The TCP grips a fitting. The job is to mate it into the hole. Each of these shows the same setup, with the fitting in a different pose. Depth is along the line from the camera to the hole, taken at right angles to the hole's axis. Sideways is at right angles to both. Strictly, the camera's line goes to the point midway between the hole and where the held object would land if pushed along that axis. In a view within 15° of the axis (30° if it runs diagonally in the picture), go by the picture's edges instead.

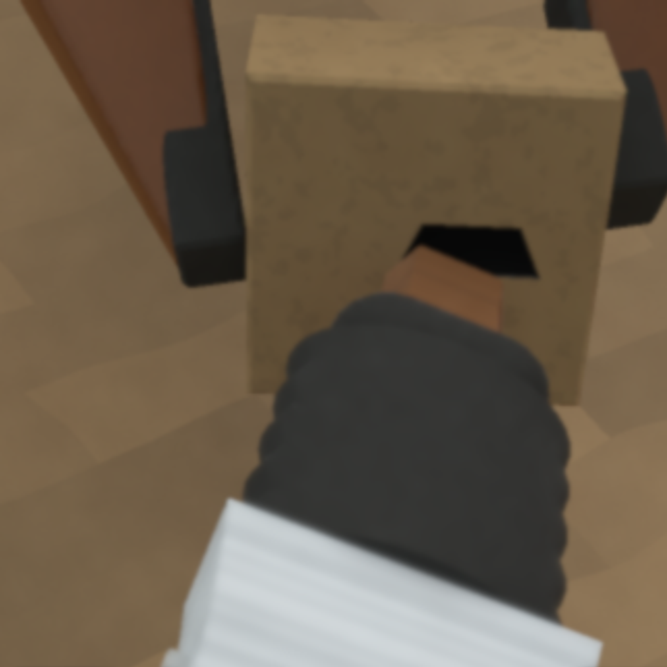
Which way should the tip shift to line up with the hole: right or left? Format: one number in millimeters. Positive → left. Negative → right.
-1.7
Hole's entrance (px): (469, 251)
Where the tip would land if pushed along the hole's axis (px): (451, 258)
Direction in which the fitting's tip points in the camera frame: [0.11, -0.58, 0.81]
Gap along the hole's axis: 4.1 mm

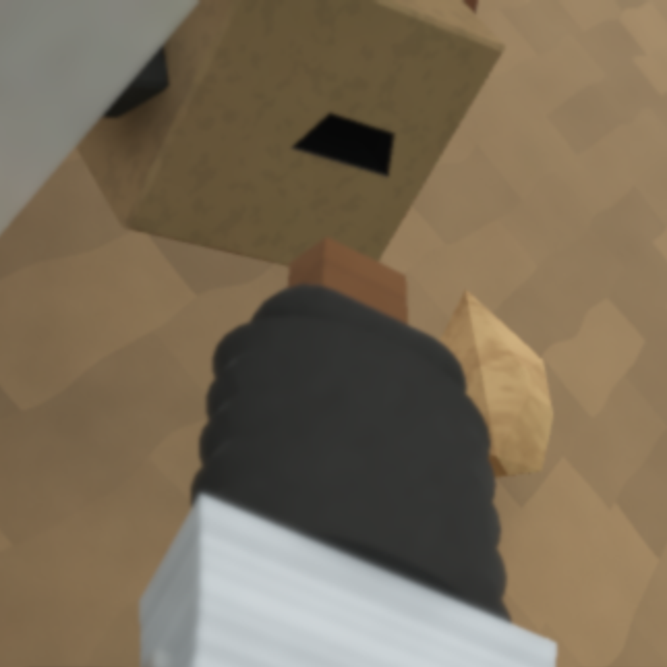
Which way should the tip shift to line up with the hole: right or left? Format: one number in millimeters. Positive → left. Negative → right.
-7.0
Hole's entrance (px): (351, 143)
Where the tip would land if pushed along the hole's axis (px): (238, 106)
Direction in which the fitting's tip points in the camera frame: [-0.01, -0.59, 0.81]
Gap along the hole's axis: 28.3 mm

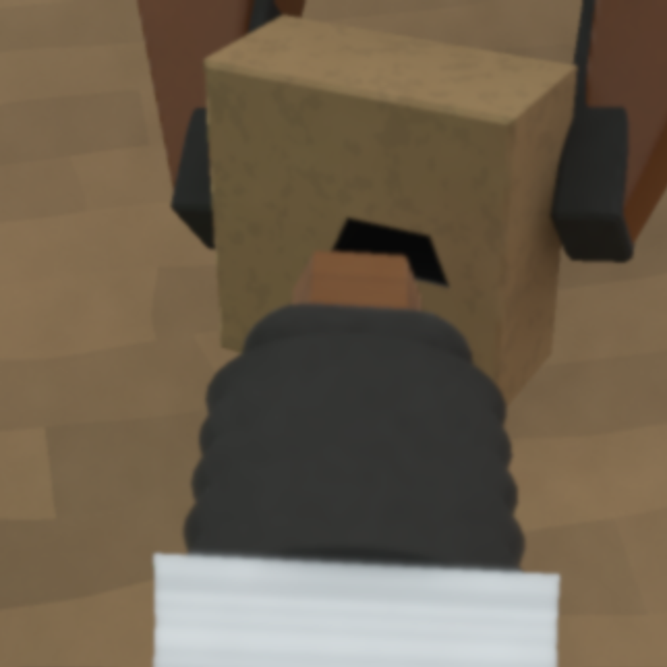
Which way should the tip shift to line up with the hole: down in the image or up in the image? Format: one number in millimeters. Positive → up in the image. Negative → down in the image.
-0.3
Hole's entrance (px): (387, 250)
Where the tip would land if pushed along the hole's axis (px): (419, 218)
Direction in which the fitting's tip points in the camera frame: [-0.01, -0.59, 0.81]
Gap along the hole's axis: 12.7 mm

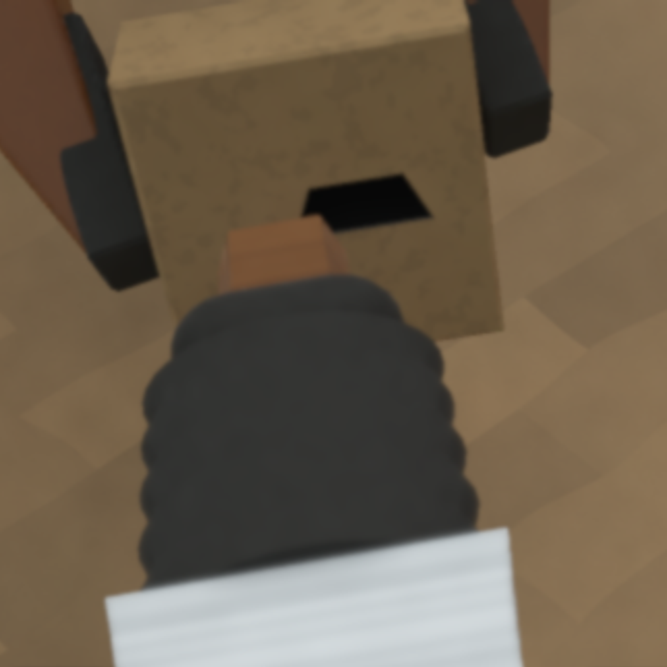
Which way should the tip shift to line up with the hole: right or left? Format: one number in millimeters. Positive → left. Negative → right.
-7.6
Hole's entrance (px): (360, 205)
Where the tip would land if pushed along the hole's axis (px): (277, 186)
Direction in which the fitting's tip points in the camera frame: [-0.11, -0.63, 0.77]
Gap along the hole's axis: 10.8 mm

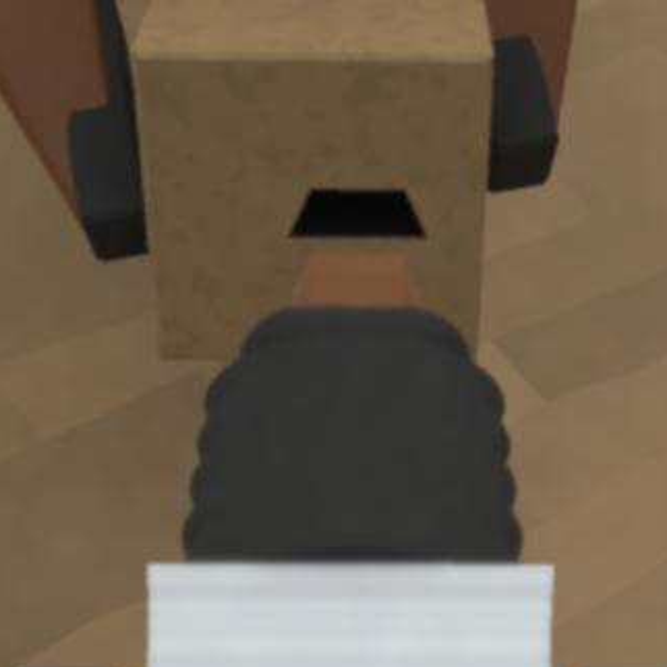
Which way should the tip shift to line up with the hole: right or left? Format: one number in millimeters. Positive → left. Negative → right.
0.0
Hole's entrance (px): (357, 214)
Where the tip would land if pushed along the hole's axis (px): (357, 214)
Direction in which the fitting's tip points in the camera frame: [-0.01, -0.59, 0.81]
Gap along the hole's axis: 12.0 mm

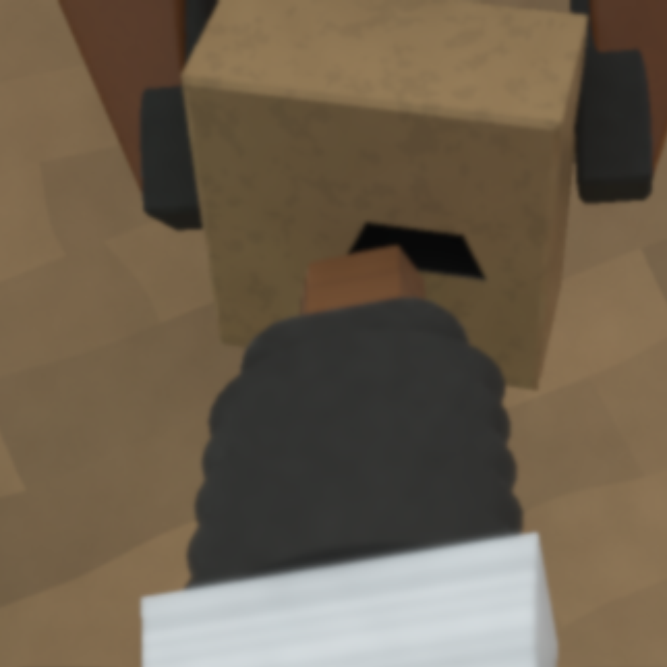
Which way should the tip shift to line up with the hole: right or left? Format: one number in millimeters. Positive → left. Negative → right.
-4.2
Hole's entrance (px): (414, 249)
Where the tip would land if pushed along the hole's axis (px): (368, 239)
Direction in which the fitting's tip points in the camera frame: [-0.01, -0.59, 0.81]
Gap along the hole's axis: 4.3 mm

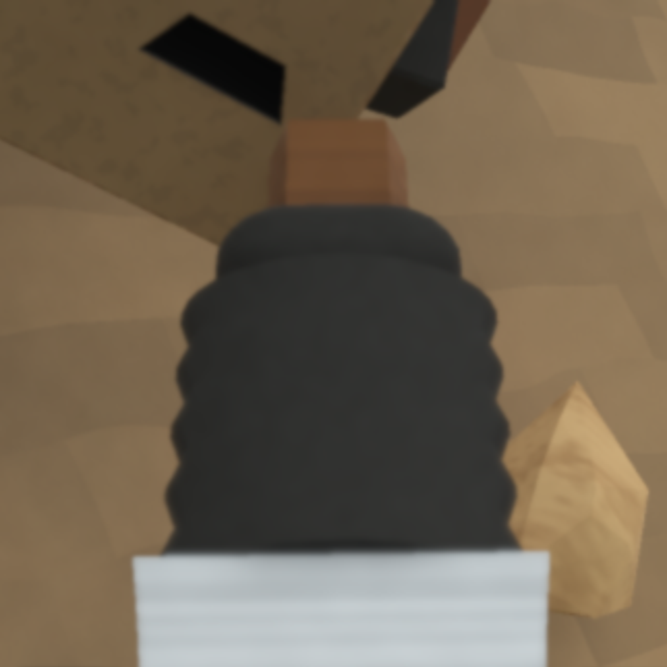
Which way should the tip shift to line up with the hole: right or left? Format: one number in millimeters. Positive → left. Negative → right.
9.7
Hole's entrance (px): (224, 64)
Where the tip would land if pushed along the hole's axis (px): (337, 108)
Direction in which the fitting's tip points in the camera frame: [-0.03, -0.76, 0.65]
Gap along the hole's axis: 5.0 mm

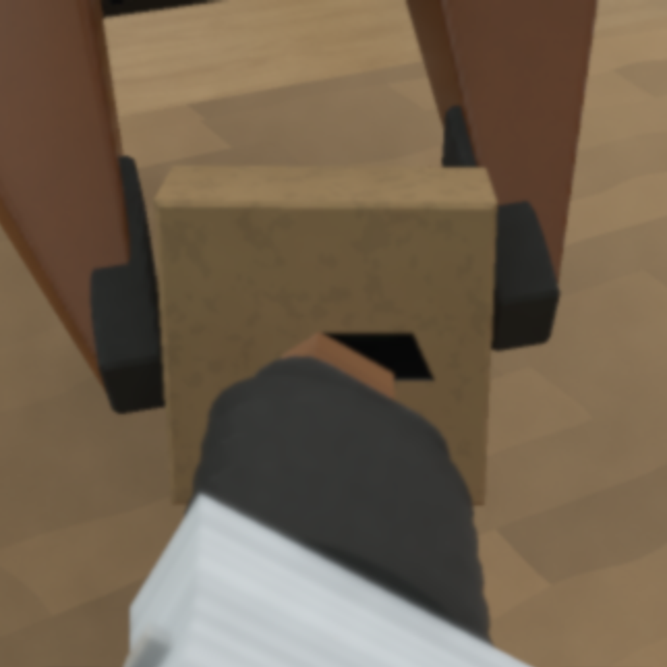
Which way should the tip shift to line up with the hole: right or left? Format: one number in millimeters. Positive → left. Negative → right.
-2.1
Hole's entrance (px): (367, 357)
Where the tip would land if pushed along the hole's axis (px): (347, 335)
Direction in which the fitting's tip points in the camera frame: [-0.02, -0.45, 0.89]
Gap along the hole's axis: 9.6 mm
